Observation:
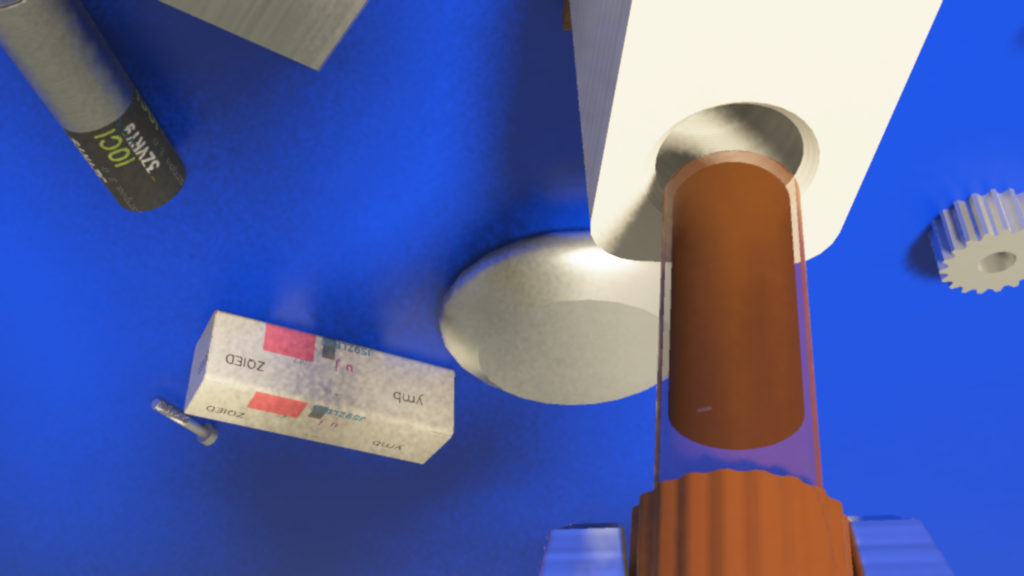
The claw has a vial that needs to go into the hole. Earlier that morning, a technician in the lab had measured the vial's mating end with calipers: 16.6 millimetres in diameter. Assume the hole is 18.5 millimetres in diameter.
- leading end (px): (730, 194)
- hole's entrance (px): (730, 169)
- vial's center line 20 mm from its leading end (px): (733, 323)
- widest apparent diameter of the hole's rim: 152 px
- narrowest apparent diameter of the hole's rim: 105 px
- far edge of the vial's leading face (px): (739, 233)
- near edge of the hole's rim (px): (719, 115)
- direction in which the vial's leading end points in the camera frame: [0.11, -0.78, 0.62]
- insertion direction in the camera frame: [-0.02, -0.76, 0.65]
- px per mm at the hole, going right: 8.2
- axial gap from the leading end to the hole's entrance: 2.9 mm
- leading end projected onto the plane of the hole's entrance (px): (727, 177)
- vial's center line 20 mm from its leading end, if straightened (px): (757, 320)
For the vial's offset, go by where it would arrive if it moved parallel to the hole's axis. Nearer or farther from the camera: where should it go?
nearer
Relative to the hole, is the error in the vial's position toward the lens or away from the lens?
Away from the lens
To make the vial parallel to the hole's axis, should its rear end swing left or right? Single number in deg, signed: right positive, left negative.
+8
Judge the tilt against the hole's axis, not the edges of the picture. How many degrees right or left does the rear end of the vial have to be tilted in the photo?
8° right.
